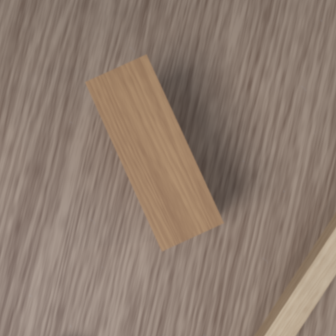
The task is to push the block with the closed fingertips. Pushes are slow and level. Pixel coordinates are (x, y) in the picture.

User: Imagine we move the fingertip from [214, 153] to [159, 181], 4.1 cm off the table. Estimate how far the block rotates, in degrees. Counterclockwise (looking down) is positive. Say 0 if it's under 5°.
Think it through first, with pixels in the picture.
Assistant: In the picture, it goes mostly left.
The center of mass is at [157, 157].
The push's line passes below the center of mass.
Pushing left, below the center of mass, turns it clockwise.
Answer: -34
